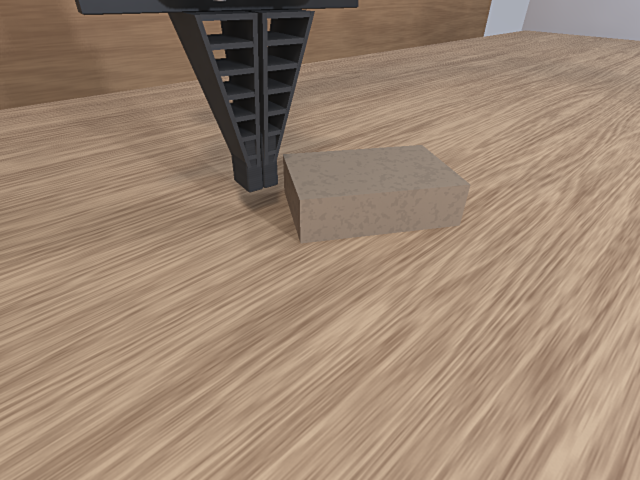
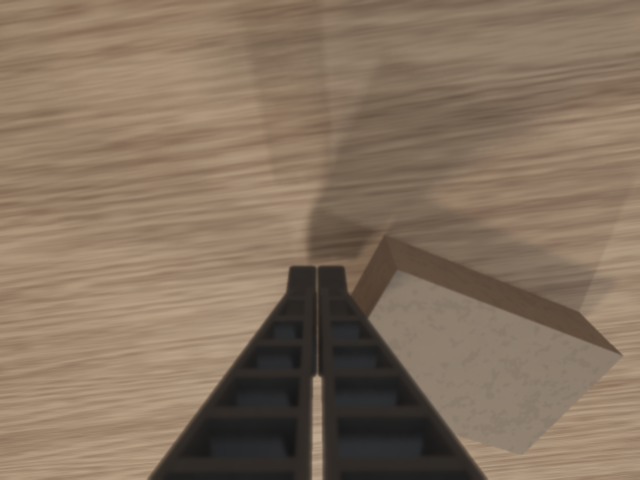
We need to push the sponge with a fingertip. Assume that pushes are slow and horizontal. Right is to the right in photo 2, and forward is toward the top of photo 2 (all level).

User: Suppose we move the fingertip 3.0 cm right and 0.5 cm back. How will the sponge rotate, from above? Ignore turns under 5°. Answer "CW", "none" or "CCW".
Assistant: CW

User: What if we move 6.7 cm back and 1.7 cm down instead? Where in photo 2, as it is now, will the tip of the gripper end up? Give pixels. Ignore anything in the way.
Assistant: [317, 390]
